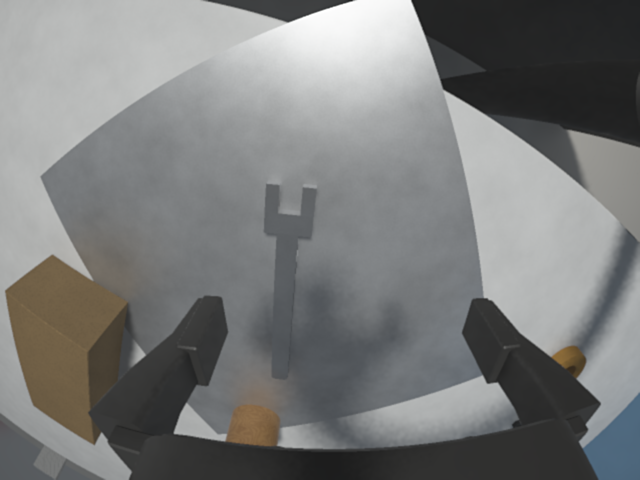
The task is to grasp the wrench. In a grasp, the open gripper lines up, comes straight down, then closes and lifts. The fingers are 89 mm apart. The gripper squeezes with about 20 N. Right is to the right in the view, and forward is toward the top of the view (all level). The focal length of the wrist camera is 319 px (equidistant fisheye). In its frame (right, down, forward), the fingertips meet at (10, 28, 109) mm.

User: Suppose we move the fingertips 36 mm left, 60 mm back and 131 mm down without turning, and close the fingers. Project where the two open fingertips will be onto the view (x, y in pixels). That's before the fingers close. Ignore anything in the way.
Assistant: (236, 275) and (346, 278)

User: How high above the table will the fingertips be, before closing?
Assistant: 6 mm

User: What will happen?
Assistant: It's held firmly, and lifts cleanly.
